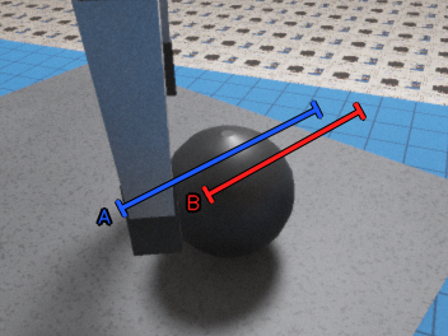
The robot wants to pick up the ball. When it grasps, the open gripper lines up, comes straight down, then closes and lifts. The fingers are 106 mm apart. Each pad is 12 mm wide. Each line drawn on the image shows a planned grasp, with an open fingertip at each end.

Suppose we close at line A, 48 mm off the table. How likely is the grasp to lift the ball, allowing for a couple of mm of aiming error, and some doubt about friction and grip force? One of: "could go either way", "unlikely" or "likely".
unlikely
